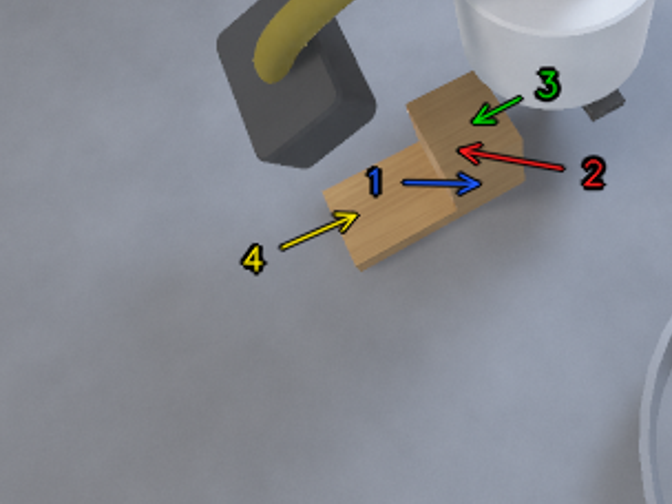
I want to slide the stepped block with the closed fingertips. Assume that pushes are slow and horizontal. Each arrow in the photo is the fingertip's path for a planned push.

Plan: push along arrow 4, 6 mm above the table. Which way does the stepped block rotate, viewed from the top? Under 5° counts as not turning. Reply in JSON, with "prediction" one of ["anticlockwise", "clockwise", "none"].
{"prediction": "none"}
